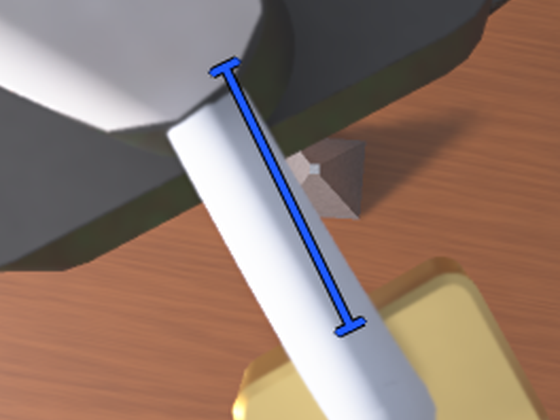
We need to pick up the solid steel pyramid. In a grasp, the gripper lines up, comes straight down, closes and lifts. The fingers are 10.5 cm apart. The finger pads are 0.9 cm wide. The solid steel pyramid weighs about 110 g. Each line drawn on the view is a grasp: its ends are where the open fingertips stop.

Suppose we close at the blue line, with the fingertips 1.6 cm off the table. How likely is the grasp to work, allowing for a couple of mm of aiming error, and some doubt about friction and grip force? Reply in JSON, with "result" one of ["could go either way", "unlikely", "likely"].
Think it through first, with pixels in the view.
Open fingertips: [224, 67] and [350, 326]
Way in: clear.
The fingers overlap it by 0.7 cm from their tips.
They meet a corner or a slope.
That's too steep for friction to hold.
Answer: {"result": "unlikely"}
